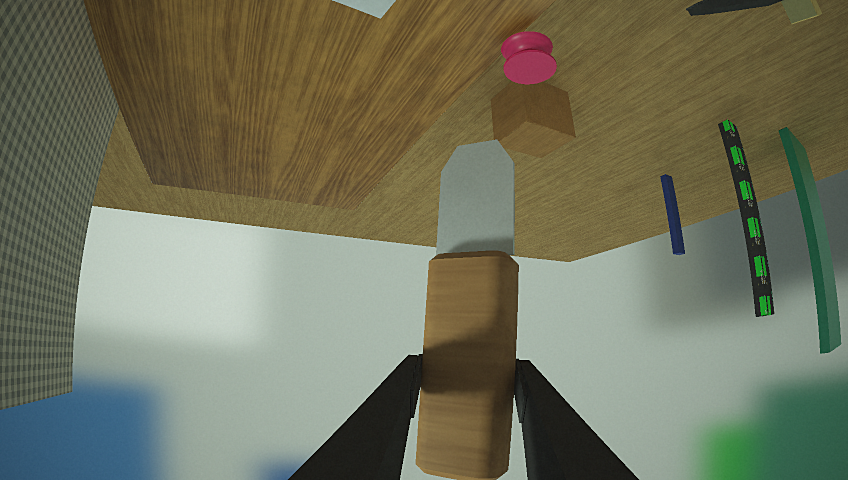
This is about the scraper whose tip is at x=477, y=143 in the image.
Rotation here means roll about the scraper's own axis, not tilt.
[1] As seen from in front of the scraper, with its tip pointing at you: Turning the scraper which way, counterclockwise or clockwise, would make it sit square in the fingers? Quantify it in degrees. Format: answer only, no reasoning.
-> counterclockwise, 24°
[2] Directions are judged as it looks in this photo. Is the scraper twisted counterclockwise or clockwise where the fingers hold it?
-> counterclockwise
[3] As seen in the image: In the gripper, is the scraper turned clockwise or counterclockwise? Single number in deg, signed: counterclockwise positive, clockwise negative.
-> 24
